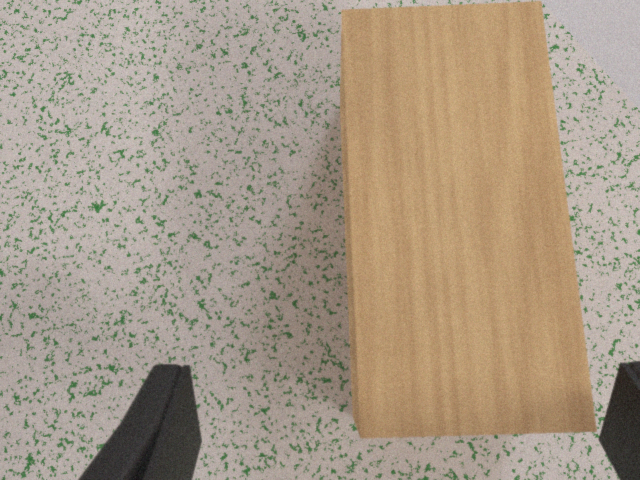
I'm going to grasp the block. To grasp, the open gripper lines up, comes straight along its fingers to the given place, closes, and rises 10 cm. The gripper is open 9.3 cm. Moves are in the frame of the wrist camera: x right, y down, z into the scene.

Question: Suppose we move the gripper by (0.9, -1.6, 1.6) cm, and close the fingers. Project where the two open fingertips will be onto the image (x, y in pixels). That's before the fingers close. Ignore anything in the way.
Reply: (243, 324) and (610, 321)

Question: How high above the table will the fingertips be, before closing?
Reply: 2.6 cm

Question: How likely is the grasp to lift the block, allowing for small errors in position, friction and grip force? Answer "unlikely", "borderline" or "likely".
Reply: likely

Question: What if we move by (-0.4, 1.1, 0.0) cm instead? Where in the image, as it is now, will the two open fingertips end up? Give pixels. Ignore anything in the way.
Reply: (180, 451) and (591, 450)
